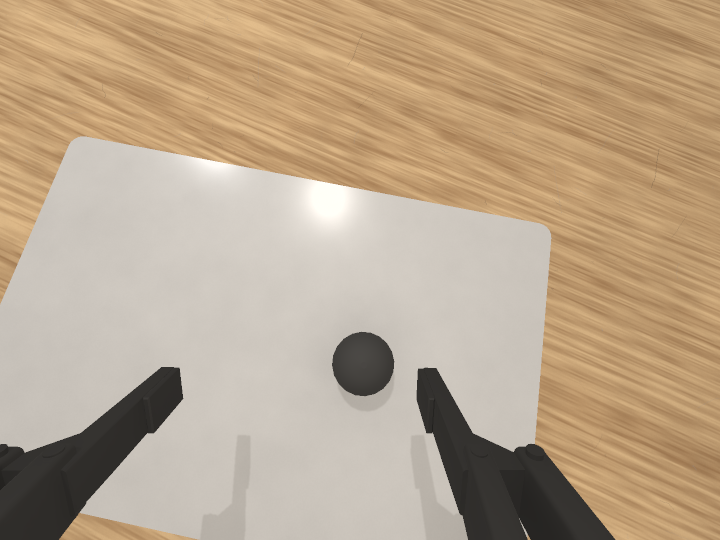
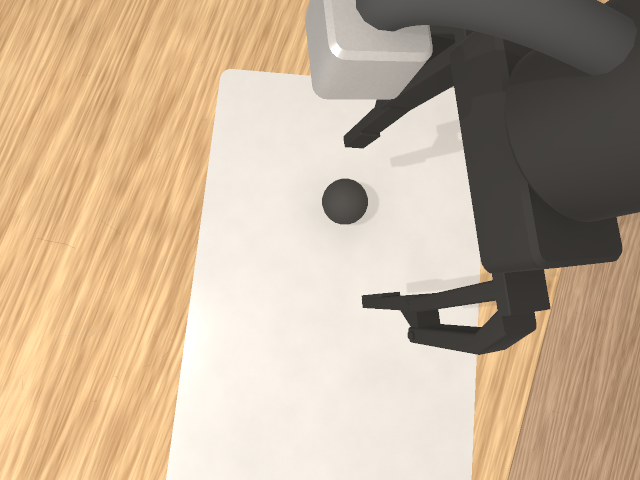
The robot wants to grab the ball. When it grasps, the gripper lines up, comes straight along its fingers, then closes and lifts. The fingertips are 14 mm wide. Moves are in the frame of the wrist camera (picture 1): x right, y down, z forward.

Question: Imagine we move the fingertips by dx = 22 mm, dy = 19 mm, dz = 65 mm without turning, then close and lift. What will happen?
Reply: It's held firmly, and lifts cleanly.

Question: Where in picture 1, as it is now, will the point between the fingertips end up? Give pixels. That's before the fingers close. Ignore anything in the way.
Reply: [355, 378]

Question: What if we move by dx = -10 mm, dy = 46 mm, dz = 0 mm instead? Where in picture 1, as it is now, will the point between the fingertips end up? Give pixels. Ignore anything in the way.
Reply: [276, 495]

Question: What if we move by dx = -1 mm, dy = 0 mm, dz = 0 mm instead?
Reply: [297, 383]
